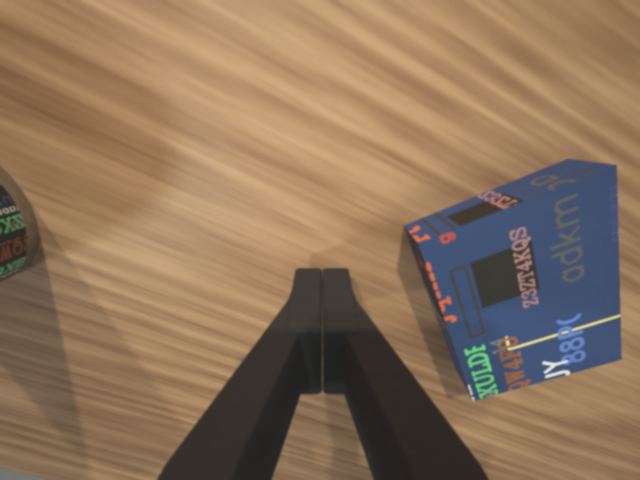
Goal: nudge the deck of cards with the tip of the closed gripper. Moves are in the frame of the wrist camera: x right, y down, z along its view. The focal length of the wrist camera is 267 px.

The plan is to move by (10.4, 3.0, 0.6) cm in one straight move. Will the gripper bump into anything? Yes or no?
Yes
